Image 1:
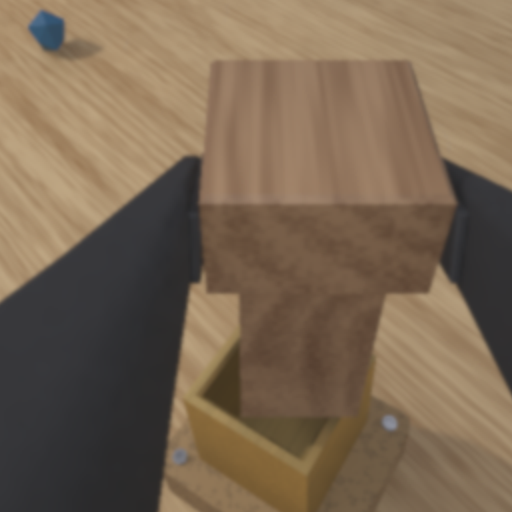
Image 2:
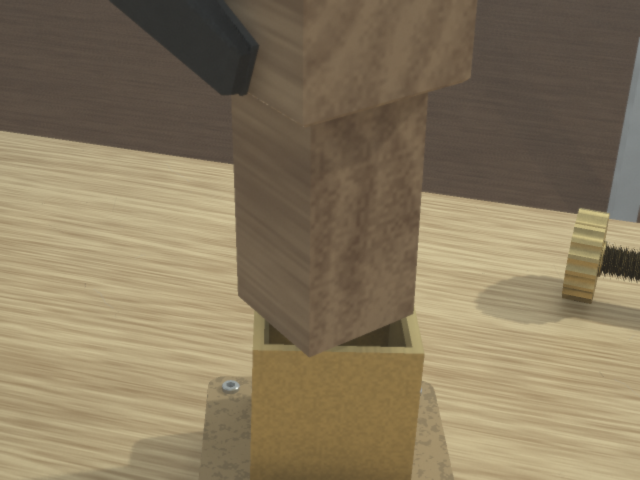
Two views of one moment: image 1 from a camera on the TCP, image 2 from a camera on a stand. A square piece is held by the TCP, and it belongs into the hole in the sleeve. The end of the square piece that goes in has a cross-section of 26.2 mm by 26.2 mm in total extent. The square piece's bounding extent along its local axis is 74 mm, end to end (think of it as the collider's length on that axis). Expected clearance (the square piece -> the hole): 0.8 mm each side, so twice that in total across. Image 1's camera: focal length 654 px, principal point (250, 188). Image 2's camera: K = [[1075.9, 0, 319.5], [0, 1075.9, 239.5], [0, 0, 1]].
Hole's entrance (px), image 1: (280, 376)
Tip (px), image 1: (296, 365)
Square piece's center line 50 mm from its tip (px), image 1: (309, 222)
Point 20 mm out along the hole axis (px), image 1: (278, 331)
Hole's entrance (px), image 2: (335, 307)
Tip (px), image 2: (324, 304)
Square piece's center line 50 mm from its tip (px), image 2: (328, 79)
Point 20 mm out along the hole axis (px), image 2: (340, 222)
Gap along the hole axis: 2.5 mm
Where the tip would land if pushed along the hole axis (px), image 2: (324, 315)
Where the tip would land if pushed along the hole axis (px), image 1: (296, 371)

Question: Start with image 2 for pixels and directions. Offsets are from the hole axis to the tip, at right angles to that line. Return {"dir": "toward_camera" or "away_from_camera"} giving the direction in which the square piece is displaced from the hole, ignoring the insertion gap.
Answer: {"dir": "toward_camera"}

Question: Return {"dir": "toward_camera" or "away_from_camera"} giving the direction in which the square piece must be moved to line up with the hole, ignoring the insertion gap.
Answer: {"dir": "away_from_camera"}

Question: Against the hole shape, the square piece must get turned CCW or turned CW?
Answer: CW

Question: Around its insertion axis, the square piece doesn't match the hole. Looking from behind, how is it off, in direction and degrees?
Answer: Counter-clockwise by 34°

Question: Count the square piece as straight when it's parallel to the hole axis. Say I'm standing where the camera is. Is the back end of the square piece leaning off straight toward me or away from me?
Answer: Toward

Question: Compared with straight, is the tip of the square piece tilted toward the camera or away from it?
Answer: The tip is tilted 3° away from the camera.

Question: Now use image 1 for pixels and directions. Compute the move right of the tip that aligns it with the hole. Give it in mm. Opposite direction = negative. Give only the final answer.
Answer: -3.8

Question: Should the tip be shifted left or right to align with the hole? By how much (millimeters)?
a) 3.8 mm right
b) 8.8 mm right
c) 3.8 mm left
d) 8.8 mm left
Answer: c
